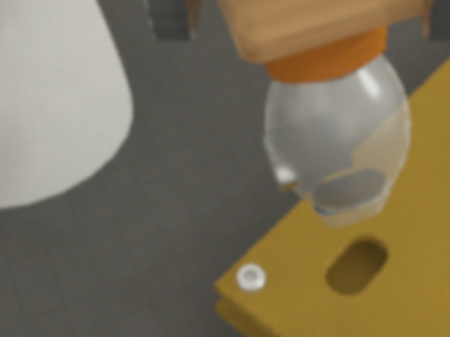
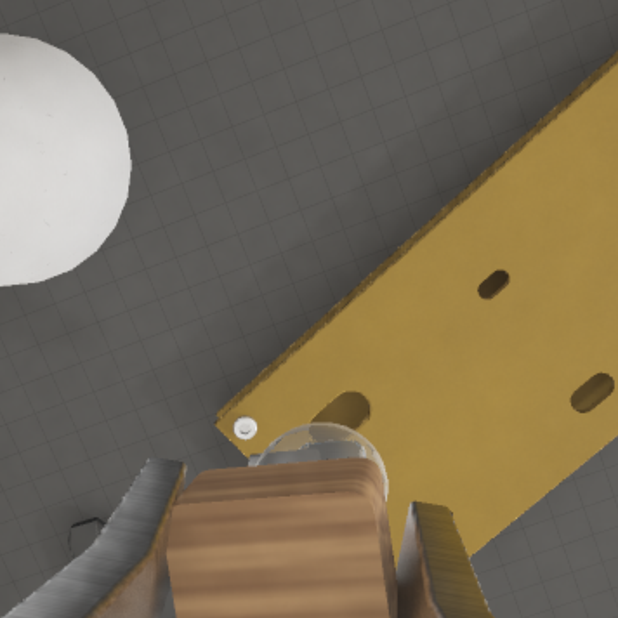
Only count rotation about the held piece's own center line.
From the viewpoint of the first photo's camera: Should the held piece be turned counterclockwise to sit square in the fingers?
No

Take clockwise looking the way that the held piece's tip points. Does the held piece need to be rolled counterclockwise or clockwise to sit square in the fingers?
Clockwise

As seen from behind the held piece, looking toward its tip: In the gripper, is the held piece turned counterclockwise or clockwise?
Counterclockwise
